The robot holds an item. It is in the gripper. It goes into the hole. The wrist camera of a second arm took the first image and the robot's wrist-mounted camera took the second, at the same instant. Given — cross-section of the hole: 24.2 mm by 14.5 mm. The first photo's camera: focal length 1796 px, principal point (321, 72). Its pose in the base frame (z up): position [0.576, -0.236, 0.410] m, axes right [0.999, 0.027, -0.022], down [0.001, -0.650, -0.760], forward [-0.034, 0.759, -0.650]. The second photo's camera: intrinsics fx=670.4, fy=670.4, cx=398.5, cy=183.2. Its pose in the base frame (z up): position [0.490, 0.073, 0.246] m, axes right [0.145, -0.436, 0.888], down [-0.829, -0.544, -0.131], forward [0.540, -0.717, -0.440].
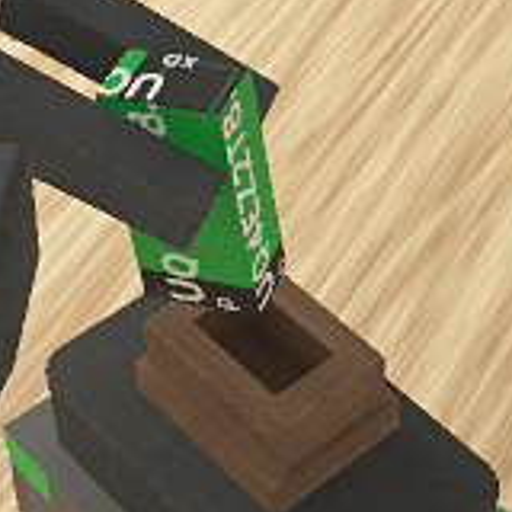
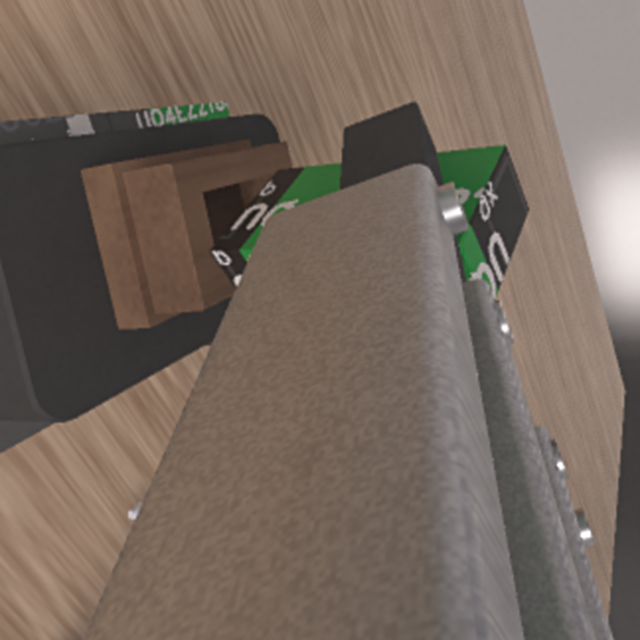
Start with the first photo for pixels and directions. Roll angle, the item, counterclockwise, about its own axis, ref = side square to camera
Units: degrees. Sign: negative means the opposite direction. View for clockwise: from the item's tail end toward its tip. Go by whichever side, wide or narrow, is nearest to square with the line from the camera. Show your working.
Across its tip, its midline runs from (160, 271) to (273, 293)
Square to the camera, that would run from (155, 296) to (277, 268)
So it's rolled about 32° clockwise
=> -32
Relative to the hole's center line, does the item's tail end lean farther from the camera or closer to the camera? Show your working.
Tip at (216, 282)
30 mm back along its center line: (189, 158)
If it were straight, that would be at (206, 163)
The difference has a component of 7.0 px farther from the camera
At about 3.95 px/mm, that's 7.0 / 3.95 = 1.8 mm
Its tail end leans asin(1.8 / 30) = 3° that way, so its tip points closer to the camera
=> farther
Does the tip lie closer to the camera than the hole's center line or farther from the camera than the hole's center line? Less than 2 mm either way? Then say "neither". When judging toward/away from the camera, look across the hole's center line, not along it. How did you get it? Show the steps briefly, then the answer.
The first photo: tip at (216, 282), hole at (262, 337)
The second photo: tip at (261, 235), hole at (250, 216)
Let g be the gap along the axis, d the offset away from the first photo's camera, and s the offset to the right in the first photo
s ≈ -7.7 mm
In the first photo it looks 10.7 mm out along the axis: 0.66 g + 0.75 d + 0.01 s = 10.7
In the second photo it looks 1.6 mm out along the axis: 0.78 g - 0.55 d + 0.31 s = 1.6
Solving: g = 9.4 mm, d = 6.1 mm
=> farther
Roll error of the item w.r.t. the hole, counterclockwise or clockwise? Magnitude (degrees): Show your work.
Across its tip, its midline runs from (160, 271) to (273, 293)
Matched to the hole, that would run from (179, 253) to (256, 312)
So it's rolled about 28° counterclockwise
=> counterclockwise, 28°
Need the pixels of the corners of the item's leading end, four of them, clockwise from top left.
(175, 247), (287, 268), (260, 318), (145, 296)
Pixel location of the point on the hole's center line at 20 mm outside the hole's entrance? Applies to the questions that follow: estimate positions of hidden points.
(258, 262)
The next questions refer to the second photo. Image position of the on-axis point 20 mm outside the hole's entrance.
(333, 204)
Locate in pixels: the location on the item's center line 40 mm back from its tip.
(453, 226)
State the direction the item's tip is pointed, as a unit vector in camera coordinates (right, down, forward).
[-0.85, 0.07, 0.53]
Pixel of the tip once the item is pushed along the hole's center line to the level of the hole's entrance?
(222, 239)
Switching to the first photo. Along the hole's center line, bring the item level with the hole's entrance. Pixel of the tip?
(219, 316)
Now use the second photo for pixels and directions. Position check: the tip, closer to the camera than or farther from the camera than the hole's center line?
closer
